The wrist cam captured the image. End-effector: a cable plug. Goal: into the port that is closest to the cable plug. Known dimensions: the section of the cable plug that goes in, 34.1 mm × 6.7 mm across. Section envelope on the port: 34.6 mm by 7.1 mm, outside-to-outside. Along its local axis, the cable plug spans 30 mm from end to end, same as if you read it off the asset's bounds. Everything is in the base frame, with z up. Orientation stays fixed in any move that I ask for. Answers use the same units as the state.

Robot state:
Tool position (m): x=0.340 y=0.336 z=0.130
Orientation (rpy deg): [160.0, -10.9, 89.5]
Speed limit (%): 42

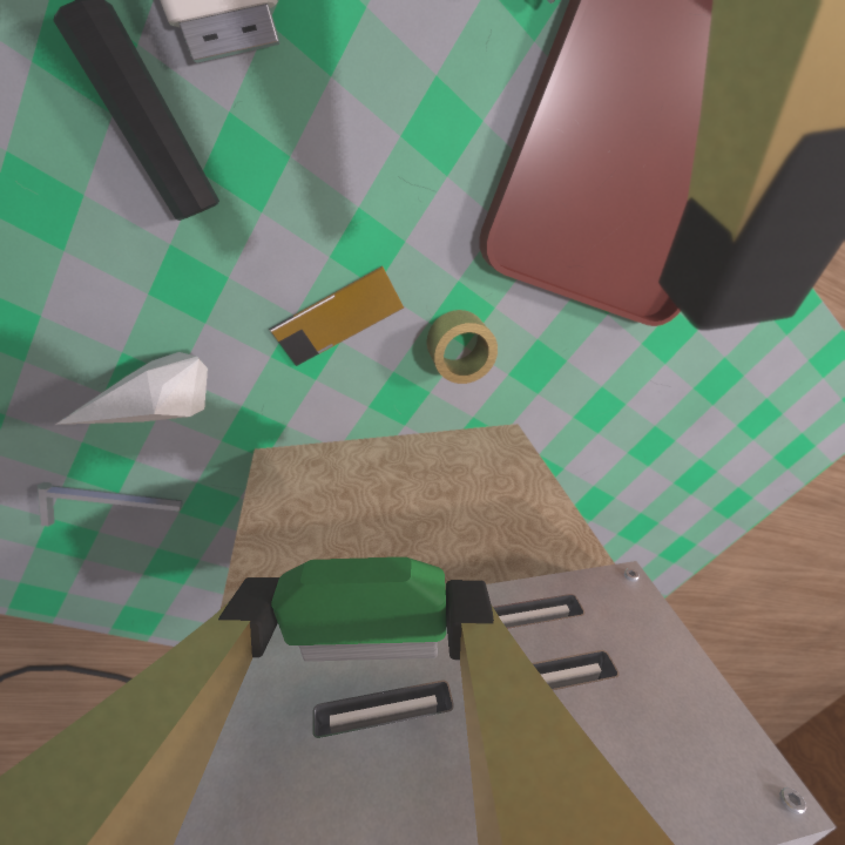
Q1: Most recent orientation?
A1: [160.0, -10.9, 89.5]
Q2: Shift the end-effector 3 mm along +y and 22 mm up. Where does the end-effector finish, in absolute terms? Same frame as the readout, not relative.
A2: x=0.340 y=0.339 z=0.152
